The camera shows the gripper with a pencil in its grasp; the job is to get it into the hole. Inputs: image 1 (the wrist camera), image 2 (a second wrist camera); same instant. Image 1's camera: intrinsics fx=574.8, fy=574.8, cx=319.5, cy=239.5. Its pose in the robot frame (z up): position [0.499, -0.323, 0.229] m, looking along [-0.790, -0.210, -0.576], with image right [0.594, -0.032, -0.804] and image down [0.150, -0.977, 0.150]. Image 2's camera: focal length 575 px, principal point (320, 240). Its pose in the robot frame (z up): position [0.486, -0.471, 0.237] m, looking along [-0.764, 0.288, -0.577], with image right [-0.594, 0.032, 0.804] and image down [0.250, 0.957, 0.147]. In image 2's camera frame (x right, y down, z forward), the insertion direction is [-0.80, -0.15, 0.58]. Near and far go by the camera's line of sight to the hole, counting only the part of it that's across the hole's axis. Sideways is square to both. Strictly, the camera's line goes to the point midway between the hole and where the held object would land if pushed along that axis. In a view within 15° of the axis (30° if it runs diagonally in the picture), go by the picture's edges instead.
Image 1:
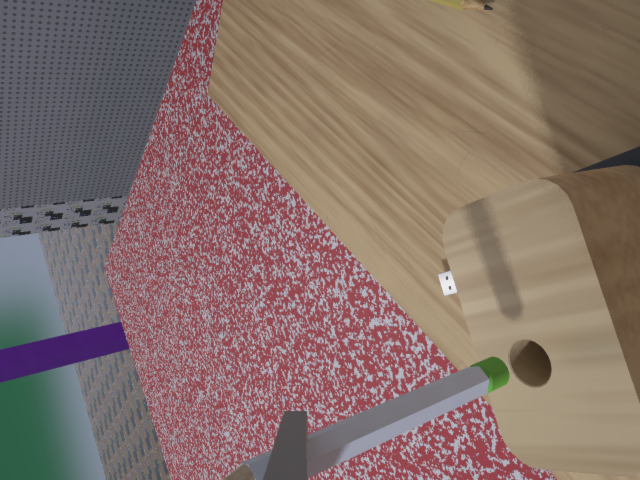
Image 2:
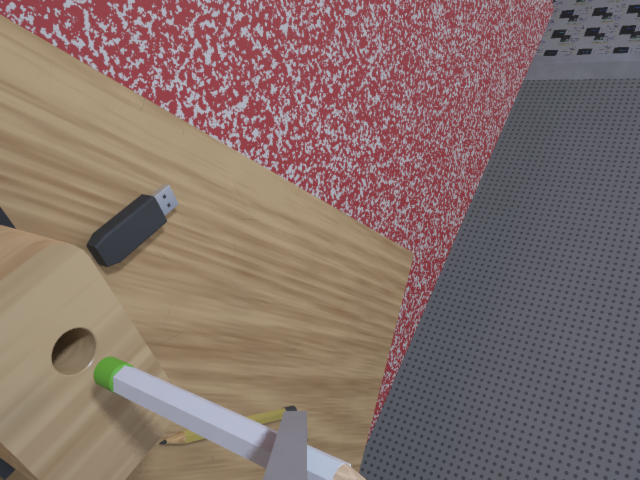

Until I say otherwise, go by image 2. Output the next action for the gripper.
It's lined up and straight, so guide it straight in.
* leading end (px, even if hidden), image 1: (498, 370)
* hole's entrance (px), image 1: (529, 362)
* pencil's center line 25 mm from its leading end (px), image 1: (436, 398)
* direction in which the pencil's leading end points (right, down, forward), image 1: [0.80, -0.15, 0.58]
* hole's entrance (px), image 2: (75, 351)
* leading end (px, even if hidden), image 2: (104, 370)
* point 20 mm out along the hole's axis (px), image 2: (116, 371)
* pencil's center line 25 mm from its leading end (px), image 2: (163, 398)
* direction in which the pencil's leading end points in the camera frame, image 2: [-0.80, -0.15, 0.58]
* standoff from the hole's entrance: 13.9 mm
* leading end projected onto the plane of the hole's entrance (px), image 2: (76, 356)
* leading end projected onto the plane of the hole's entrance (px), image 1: (528, 357)

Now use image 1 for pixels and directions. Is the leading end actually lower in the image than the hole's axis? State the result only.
no

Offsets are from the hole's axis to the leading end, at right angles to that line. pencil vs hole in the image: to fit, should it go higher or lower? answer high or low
low
